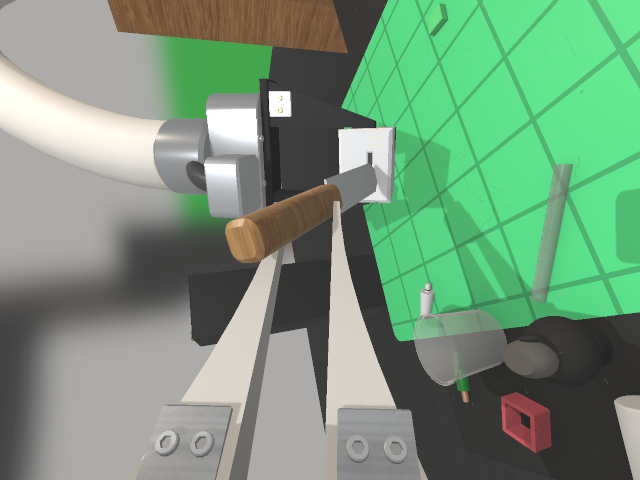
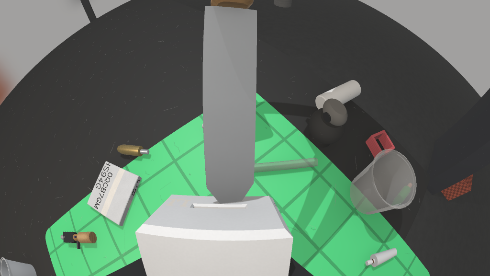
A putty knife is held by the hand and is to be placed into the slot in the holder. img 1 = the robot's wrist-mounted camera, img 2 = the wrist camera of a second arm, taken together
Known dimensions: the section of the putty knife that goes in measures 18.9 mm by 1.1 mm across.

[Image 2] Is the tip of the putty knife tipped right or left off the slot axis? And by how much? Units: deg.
Right, 1°
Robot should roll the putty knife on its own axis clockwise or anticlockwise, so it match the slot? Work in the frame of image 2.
clockwise
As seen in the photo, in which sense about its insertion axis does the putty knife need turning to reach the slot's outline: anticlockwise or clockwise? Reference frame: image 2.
clockwise
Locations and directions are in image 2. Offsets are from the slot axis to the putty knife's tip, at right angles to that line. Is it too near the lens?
No
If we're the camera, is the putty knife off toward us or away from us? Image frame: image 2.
away from us
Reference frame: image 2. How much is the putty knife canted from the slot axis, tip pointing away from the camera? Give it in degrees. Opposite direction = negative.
12
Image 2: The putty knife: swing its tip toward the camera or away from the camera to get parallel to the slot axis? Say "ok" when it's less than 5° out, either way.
Toward
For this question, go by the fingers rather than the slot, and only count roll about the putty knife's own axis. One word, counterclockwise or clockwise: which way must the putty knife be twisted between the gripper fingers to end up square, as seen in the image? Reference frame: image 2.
clockwise
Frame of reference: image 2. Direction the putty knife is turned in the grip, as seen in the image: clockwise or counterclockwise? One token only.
counterclockwise
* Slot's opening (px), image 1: (369, 168)
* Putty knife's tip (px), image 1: (375, 175)
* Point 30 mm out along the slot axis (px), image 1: (364, 175)
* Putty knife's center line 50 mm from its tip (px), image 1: (348, 189)
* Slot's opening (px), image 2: (218, 206)
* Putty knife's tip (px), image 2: (230, 201)
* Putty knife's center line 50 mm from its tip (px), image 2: (230, 73)
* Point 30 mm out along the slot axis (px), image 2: (217, 129)
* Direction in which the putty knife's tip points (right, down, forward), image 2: [-0.01, 0.97, 0.24]
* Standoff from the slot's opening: 0.4 mm
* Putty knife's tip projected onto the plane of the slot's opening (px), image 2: (230, 202)
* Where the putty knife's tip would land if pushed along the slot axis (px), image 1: (375, 175)
